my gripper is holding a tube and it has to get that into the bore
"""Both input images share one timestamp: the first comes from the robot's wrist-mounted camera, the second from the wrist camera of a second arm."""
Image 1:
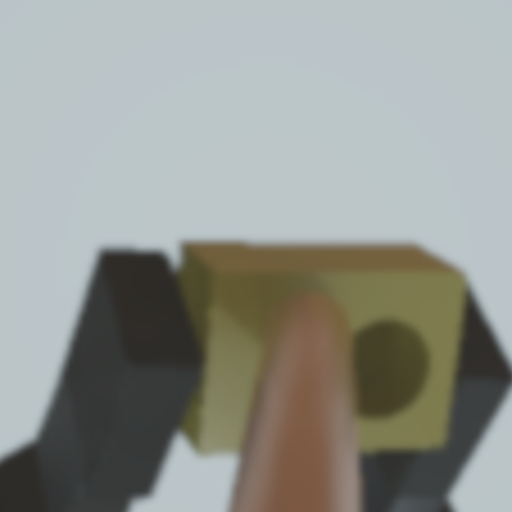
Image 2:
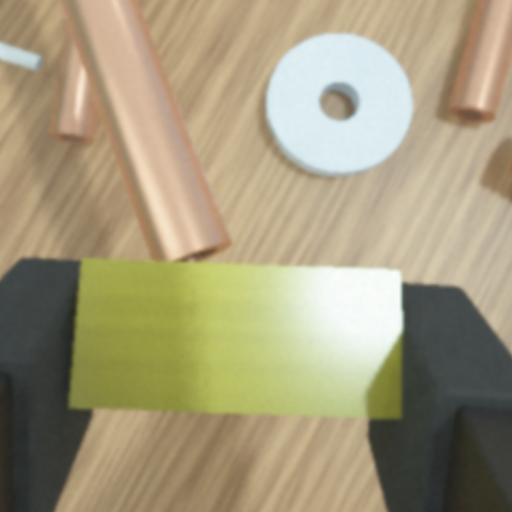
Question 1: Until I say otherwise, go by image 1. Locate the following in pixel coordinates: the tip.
(309, 333)
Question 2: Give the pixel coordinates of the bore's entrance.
(382, 370)
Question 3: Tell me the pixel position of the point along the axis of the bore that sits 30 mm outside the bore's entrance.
(483, 450)
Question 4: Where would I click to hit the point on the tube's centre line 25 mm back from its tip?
(305, 382)
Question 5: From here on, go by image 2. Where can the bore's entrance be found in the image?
(289, 275)
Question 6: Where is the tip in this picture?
(194, 258)
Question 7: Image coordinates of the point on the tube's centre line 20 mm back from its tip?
(148, 134)
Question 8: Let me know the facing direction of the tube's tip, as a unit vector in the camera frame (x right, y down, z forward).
[0.36, 0.89, -0.27]
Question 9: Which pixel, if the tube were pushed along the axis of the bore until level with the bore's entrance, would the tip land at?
(193, 275)
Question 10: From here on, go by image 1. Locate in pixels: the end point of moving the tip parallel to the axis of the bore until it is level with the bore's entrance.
(302, 328)
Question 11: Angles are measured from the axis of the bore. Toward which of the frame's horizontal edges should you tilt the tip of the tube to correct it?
Toward the top edge
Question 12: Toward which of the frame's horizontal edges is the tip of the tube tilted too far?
Toward the bottom edge
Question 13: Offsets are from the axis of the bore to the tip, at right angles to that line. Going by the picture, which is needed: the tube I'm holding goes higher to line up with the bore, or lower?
lower
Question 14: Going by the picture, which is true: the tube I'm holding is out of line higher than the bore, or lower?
higher
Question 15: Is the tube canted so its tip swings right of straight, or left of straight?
Right
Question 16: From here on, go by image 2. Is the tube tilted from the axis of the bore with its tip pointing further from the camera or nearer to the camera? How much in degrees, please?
2 deg nearer
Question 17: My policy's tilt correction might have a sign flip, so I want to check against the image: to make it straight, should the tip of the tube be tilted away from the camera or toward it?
The tip should be tilted away from the camera.
